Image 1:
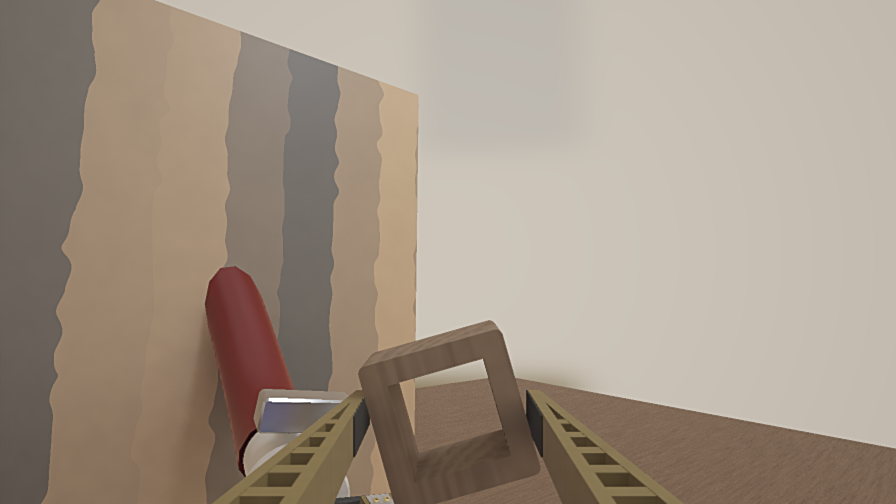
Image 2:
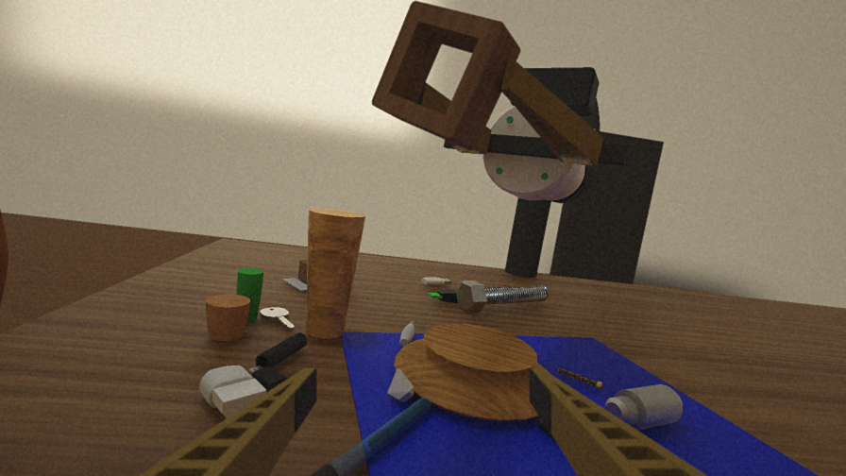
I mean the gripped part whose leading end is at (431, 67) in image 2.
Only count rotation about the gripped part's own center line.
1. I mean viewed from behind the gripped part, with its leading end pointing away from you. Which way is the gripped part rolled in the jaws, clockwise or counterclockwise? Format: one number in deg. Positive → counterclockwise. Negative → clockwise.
16

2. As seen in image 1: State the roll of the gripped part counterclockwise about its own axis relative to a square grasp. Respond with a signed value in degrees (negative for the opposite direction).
16

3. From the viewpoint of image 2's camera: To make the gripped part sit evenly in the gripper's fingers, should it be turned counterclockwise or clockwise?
Counterclockwise

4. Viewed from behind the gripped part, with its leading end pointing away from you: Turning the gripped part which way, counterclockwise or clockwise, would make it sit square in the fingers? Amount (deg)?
Clockwise, 16°
